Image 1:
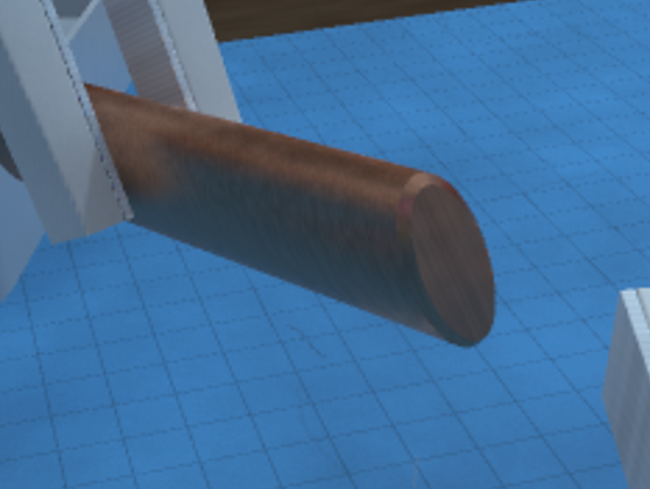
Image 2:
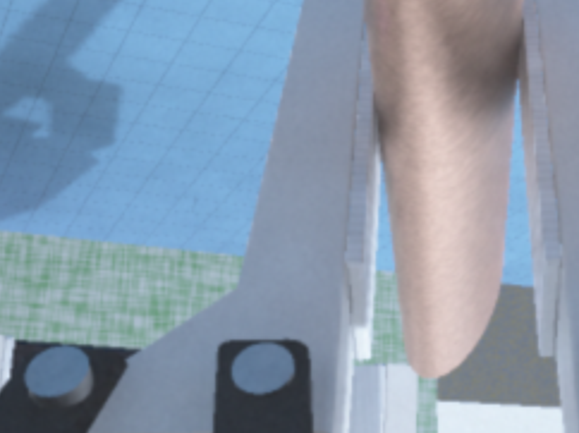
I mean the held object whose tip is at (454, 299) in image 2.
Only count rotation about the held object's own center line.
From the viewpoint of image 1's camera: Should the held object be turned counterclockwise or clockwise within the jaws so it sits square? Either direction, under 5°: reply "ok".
Clockwise
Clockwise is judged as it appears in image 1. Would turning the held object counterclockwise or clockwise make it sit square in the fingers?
Clockwise
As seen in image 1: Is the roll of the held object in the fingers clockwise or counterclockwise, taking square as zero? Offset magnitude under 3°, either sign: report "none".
Counterclockwise
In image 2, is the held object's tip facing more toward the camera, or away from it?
Away
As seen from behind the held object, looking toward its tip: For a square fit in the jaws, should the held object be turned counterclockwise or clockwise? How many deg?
21° counterclockwise
